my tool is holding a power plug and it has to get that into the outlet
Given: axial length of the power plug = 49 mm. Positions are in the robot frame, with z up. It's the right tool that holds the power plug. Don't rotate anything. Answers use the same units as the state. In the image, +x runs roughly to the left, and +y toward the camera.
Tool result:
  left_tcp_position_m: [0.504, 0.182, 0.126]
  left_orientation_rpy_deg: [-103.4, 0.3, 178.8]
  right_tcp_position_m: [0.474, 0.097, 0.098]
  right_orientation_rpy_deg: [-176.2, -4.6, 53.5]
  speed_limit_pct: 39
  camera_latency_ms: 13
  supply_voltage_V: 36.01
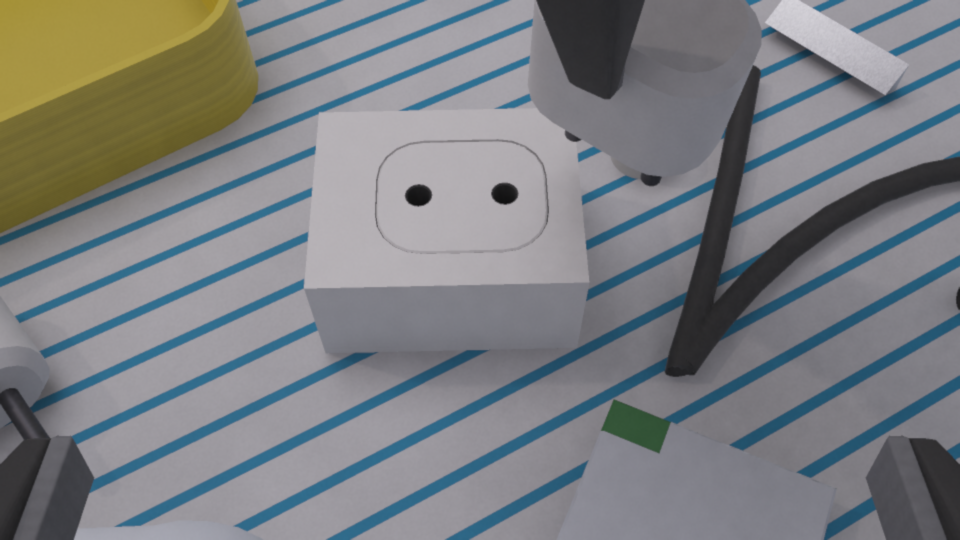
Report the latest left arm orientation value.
[-103.4, 0.3, 178.8]
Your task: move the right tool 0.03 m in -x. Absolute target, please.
[0.444, 0.097, 0.098]
